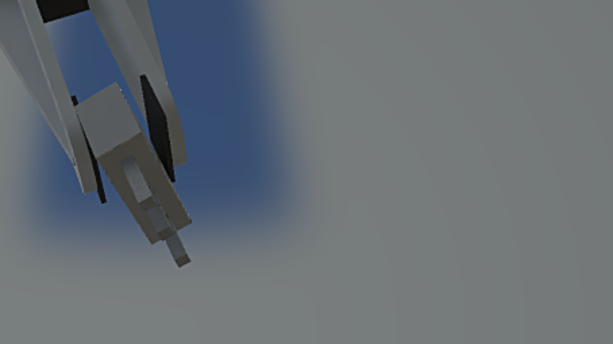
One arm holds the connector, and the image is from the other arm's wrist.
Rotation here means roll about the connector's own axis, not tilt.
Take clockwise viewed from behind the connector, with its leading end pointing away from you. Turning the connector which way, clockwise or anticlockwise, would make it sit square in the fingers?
anticlockwise
